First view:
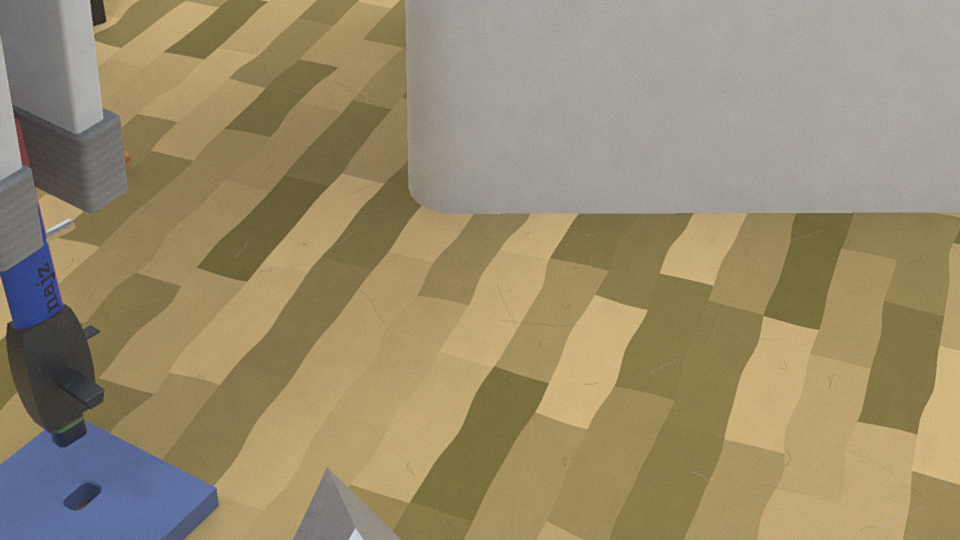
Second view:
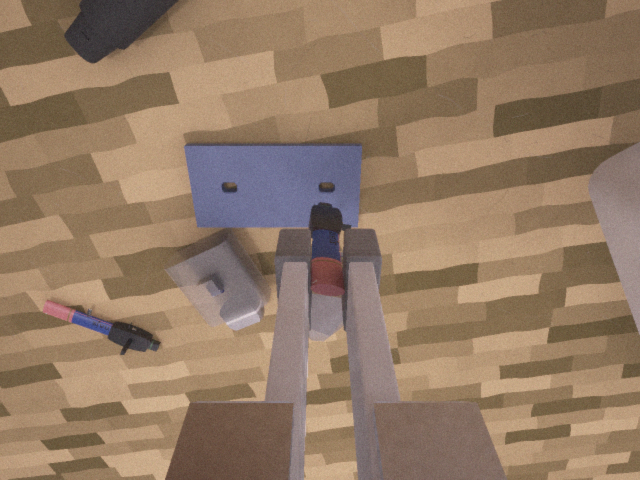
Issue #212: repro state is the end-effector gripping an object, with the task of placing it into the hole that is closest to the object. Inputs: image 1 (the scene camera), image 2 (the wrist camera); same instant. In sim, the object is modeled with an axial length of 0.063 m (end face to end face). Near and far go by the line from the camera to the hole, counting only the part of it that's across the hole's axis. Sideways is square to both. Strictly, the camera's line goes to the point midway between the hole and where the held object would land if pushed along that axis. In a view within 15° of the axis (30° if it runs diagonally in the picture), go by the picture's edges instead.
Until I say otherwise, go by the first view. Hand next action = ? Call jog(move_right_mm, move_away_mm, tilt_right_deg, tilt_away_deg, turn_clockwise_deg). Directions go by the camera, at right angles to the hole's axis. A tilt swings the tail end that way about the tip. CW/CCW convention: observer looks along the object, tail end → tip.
jog(-0.4, 2.3, 1, -2, -9)

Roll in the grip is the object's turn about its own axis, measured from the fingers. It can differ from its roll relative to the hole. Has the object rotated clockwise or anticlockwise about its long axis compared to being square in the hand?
clockwise
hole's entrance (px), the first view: (81, 495)
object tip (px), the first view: (70, 436)
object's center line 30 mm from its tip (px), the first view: (36, 303)
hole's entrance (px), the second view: (326, 187)
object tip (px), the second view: (324, 206)
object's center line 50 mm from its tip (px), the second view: (326, 266)
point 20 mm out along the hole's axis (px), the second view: (327, 204)
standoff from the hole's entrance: 17.2 mm
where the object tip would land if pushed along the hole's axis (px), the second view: (324, 191)
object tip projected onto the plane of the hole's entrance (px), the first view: (85, 503)

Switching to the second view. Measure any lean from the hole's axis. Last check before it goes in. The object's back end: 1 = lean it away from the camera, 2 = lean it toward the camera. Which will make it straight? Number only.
1

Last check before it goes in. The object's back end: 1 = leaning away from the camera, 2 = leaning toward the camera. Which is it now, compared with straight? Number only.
2
